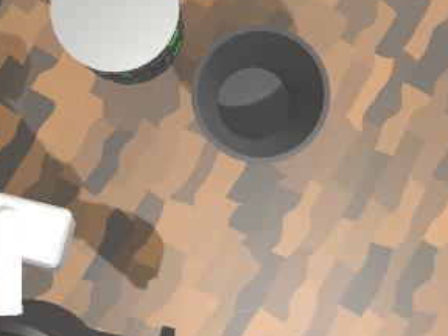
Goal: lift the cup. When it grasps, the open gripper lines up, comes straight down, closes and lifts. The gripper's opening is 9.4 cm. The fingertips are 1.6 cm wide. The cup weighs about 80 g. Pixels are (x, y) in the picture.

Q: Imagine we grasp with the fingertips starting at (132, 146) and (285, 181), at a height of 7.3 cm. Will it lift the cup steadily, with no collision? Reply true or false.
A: false
